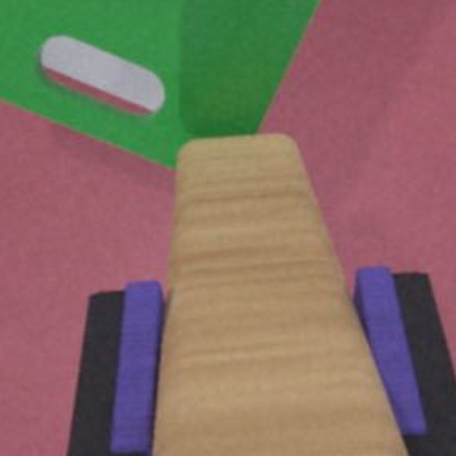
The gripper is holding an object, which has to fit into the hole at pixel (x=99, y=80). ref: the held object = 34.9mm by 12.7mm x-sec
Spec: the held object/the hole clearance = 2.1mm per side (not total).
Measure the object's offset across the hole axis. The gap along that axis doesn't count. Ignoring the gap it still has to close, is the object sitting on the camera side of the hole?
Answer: No
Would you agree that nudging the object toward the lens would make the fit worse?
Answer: No
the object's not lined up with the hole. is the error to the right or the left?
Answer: to the right
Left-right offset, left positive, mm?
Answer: -44.4 mm
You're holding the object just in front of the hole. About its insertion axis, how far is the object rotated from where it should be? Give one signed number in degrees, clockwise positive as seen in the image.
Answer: -27°
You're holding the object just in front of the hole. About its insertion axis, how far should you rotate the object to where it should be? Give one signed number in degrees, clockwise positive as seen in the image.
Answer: +27°
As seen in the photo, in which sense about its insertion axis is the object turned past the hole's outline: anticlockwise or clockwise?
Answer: anticlockwise
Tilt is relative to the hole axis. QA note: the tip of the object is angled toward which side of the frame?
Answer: Left
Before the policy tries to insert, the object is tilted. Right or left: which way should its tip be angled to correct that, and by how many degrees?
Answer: Right, 3 degrees
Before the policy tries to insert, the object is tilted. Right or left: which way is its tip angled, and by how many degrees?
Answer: Left, 3 degrees
